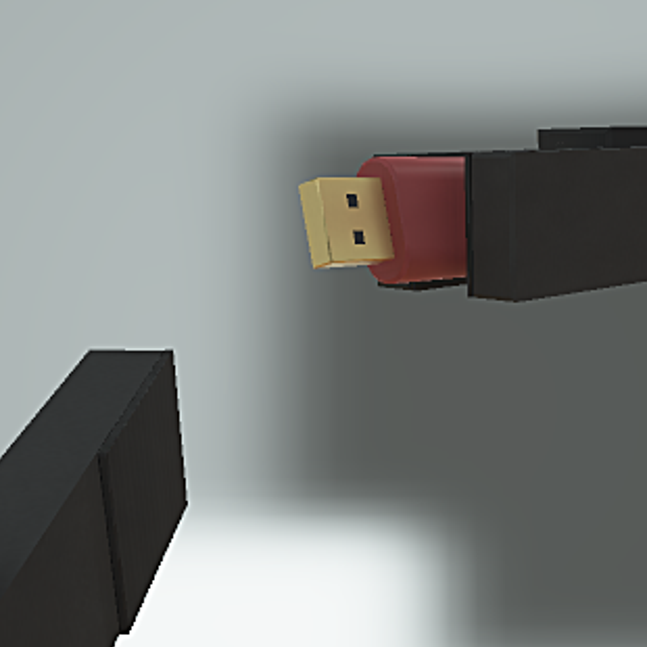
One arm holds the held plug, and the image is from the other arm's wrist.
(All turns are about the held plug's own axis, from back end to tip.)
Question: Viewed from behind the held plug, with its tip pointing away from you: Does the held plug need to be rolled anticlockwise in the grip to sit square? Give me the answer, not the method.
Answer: Yes

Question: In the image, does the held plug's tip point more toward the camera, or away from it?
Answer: Toward

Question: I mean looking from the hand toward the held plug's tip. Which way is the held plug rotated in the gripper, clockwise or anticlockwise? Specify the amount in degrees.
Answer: Clockwise, 14°
